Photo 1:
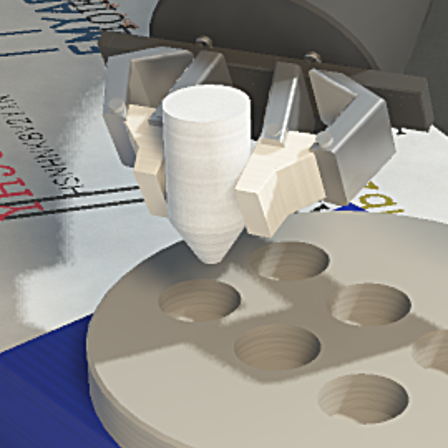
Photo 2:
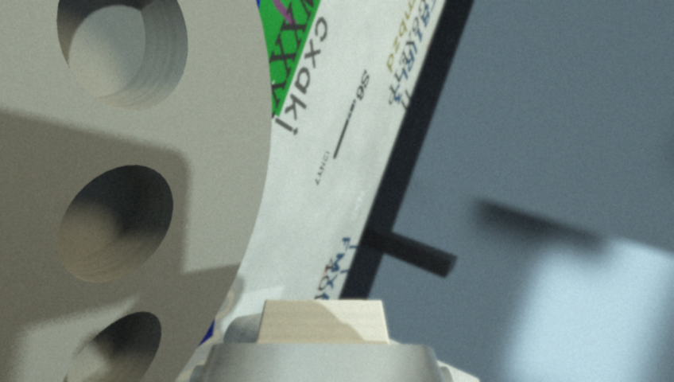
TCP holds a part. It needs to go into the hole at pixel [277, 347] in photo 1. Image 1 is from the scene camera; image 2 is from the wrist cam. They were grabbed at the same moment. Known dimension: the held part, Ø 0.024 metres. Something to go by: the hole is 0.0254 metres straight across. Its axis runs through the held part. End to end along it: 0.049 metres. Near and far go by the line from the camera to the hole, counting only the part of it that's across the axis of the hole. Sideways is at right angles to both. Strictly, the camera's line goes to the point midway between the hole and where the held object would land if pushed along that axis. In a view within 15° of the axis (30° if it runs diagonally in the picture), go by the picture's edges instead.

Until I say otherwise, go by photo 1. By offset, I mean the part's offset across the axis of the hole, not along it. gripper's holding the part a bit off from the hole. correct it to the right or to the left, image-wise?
to the right
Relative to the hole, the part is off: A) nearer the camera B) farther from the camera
B
